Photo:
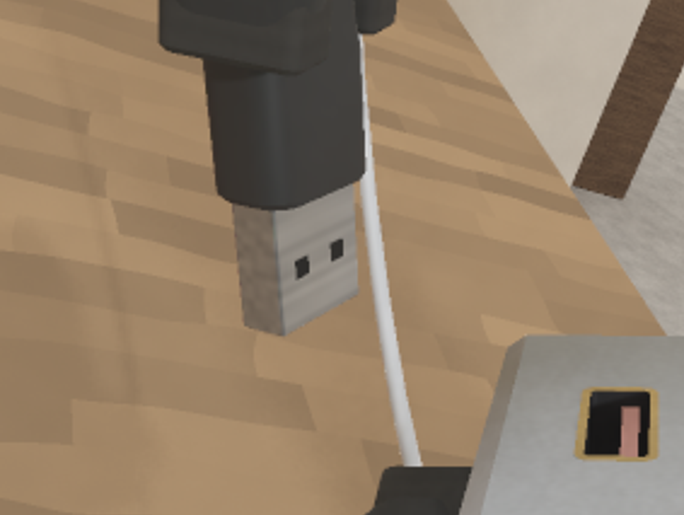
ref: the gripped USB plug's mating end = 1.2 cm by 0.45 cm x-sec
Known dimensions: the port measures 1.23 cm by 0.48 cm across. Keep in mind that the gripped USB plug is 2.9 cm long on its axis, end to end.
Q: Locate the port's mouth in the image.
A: [618, 422]

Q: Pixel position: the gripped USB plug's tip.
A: [303, 310]

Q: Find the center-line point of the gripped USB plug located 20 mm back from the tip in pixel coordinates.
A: [287, 95]

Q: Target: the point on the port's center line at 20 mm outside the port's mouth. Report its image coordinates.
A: [618, 163]

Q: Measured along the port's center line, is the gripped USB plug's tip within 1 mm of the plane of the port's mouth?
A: yes

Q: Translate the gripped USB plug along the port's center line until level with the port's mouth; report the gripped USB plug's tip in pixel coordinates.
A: [304, 316]

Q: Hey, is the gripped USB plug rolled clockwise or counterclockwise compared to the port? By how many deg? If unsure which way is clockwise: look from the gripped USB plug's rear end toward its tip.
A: clockwise, 22°

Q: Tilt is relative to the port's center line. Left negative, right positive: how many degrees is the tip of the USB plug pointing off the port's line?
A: -3°

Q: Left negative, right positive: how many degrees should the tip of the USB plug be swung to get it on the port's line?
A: 3°

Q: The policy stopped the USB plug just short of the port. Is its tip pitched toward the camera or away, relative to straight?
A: Its tip is pitched away from the camera.

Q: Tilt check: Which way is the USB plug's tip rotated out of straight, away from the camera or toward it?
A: The tip is rotated 4° away from the camera.

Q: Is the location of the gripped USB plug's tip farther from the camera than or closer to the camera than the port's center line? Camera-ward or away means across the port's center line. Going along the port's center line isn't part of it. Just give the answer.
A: farther

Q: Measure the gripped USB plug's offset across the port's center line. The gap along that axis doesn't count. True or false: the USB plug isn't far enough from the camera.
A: False
